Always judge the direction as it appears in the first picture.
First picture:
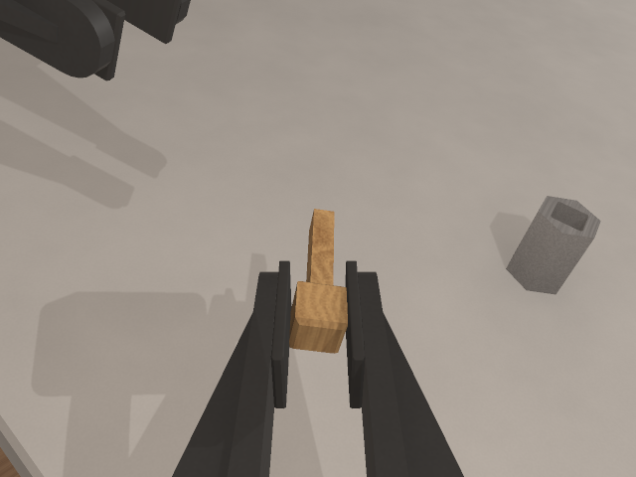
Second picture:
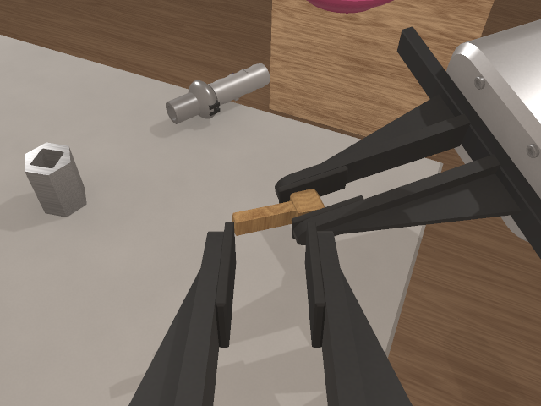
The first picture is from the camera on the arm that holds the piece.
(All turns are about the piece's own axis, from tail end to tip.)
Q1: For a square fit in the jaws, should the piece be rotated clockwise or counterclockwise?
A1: counterclockwise

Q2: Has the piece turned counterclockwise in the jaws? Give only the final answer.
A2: no
